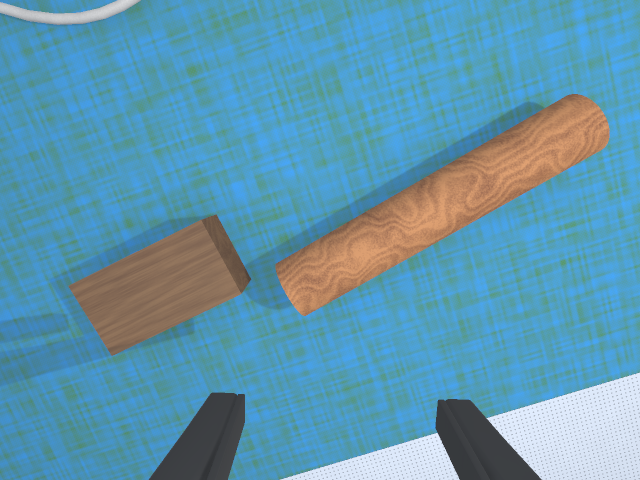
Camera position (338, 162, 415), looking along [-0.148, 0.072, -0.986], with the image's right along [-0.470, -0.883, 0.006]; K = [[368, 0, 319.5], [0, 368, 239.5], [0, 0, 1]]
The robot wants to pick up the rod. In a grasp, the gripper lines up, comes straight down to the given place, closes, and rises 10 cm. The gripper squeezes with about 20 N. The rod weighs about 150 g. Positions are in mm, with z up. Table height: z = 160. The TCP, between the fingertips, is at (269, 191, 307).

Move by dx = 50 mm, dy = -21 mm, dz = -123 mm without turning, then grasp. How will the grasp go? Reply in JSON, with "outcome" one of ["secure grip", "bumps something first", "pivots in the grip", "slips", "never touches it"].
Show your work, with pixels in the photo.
Open fingertips: (272, 209) and (370, 212)
Their height above the table: 24 mm
Way in: a finger hits the rod at (391, 222).
Answer: {"outcome": "bumps something first"}

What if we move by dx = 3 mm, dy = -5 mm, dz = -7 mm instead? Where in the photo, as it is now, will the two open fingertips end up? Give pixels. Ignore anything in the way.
(258, 382) and (440, 387)

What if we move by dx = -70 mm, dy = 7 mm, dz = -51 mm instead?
(323, 464) and (449, 467)

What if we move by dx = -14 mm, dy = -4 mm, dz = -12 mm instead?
(281, 414) and (452, 418)
